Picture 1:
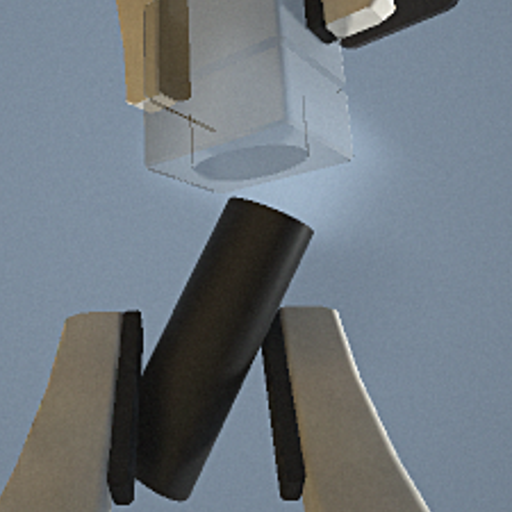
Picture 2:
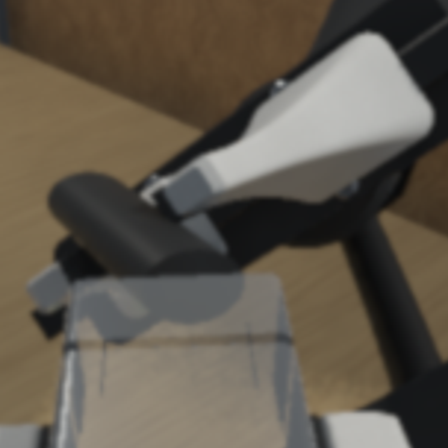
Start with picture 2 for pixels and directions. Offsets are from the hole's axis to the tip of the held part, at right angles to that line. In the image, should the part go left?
Yes
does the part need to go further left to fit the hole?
yes
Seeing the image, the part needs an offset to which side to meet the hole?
The left
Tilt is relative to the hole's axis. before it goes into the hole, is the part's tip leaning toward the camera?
yes
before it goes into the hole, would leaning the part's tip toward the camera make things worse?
yes
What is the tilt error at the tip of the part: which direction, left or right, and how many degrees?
Right, 27°
